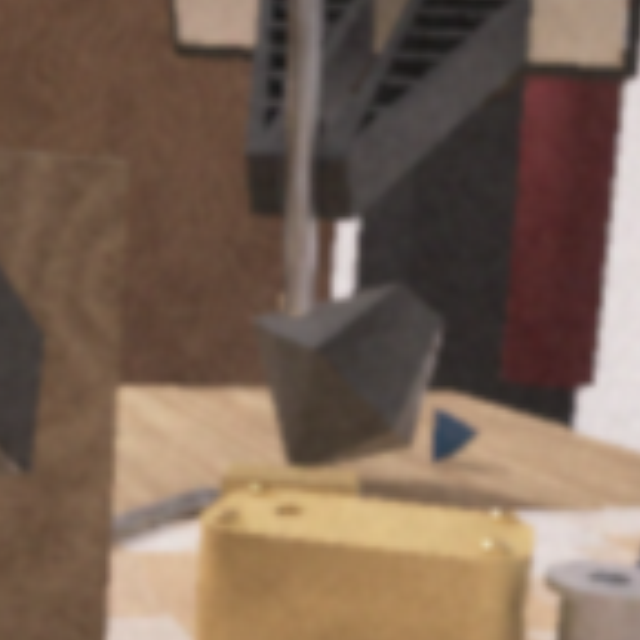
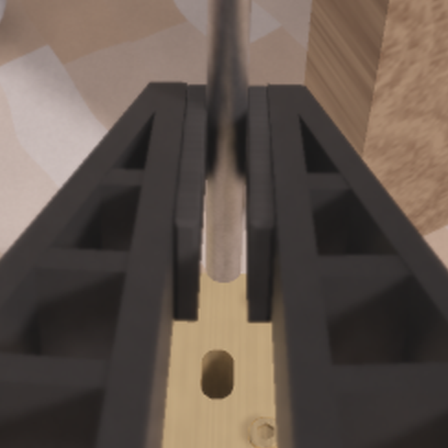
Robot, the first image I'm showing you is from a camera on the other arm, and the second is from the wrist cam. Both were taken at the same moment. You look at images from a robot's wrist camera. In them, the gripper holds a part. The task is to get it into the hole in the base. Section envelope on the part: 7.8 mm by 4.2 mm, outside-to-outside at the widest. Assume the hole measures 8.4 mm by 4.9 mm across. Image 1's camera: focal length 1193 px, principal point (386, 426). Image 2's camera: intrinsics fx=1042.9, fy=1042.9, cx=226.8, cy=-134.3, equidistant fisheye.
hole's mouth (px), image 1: (289, 510)
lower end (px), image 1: (298, 310)
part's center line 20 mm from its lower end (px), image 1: (301, 189)
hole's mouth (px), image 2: (217, 374)
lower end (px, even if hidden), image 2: (223, 260)
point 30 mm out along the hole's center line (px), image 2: (217, 278)
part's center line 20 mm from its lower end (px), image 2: (226, 143)
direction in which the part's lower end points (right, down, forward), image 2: [-0.02, 0.88, 0.48]
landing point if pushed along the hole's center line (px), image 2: (222, 372)
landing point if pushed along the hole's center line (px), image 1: (284, 510)
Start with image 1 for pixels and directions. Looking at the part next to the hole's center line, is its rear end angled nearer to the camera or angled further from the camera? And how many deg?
10° nearer
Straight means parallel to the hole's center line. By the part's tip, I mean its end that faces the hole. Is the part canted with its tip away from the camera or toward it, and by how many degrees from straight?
Tip away from the camera, 10°
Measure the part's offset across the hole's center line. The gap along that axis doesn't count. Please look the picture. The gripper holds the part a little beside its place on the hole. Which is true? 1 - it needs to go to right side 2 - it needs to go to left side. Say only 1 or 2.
1
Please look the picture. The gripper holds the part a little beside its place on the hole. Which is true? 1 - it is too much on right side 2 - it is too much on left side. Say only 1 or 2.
2
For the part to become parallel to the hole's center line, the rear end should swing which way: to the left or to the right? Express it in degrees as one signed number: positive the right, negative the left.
2
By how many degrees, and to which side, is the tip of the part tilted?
2° to the right
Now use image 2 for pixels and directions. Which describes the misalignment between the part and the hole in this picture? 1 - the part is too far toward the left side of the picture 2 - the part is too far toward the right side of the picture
2
